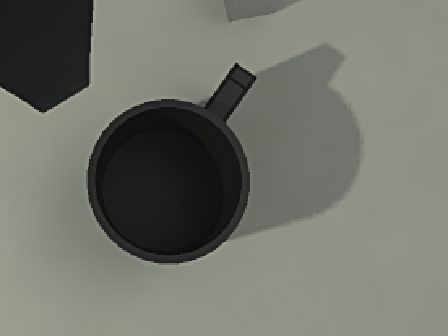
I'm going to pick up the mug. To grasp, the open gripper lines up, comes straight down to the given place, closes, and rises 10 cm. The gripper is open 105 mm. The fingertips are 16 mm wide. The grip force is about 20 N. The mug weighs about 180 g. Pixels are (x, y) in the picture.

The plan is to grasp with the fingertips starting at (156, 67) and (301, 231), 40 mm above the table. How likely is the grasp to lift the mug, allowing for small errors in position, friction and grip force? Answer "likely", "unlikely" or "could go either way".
likely
